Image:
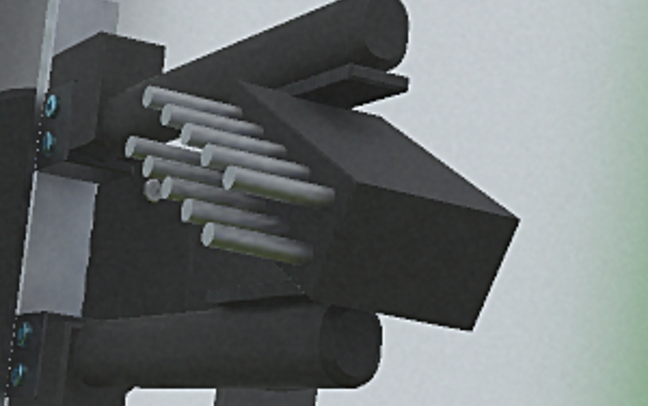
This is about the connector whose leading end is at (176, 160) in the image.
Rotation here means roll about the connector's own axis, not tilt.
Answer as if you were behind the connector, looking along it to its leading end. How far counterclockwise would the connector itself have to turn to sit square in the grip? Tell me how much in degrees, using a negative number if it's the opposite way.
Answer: -29
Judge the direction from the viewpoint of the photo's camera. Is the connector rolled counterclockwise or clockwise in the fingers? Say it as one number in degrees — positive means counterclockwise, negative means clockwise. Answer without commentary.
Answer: -29
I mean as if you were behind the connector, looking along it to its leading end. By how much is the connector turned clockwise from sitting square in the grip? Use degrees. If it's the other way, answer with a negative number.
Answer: -29
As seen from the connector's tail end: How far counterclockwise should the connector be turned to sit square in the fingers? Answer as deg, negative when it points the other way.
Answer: -29
